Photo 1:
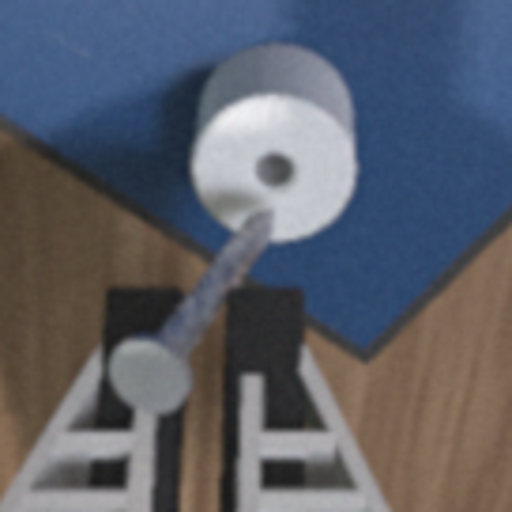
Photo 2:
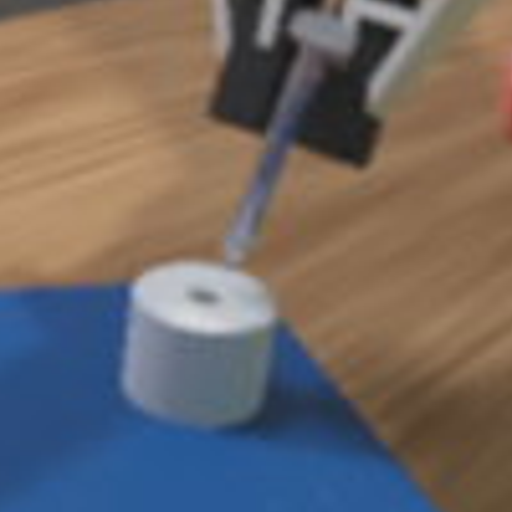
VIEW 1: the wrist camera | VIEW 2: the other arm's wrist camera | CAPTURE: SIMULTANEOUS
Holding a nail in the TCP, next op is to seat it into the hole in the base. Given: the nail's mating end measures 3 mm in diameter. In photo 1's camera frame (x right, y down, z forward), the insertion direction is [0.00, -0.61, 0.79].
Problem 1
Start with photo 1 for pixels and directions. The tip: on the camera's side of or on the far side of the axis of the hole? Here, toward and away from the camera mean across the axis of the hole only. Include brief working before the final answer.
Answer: Photo 1: tip at (272, 209), hole at (273, 172)
Photo 2: tip at (223, 273), hole at (206, 294)
Let g be the gap along the axis, d the offset away from photo 1's camera, and s the offset to the right in photo 1
s ≈ 0.0 mm
In photo 1 it looks 3.6 mm out along the axis: 0.48 g + 0.87 d = 3.6
In photo 2 it looks 2.7 mm out along the axis: 0.9 g + 0.38 d + 0.21 s = 2.7
Solving: g = 1.6 mm, d = 3.2 mm
So: Far side

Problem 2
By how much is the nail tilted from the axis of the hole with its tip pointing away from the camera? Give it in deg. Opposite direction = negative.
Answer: 6

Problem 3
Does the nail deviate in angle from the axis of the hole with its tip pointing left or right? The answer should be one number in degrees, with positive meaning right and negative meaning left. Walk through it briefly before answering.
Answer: Tip at (272, 209)
30 mm back along its center line: (162, 359)
If it were straight, that would be at (265, 401)
The difference has a component of 104.6 px left
At about 12.44 px/mm, that's 104.6 / 12.44 = 8.4 mm
Its tail end leans asin(8.4 / 30) = 16° that way, so its tip points right
So: 16

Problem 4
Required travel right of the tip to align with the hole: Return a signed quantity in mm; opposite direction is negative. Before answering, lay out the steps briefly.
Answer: Tip at (272, 209), hole at (273, 172)
Gap along the axis ≈ 1.6 mm
Pushed straight in, it lands at (272, 201)
Its miss has a component of 0.4 px left
Scale that way ≈ 10.04 px/mm
Offset = 0.4 / 10.04 = 0.0 mm
So: 0.0
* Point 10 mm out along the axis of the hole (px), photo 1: (272, 226)
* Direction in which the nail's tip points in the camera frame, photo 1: [0.28, -0.50, 0.82]
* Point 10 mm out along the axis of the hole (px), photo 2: (218, 212)
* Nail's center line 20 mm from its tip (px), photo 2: (282, 132)
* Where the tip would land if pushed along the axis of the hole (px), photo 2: (221, 286)
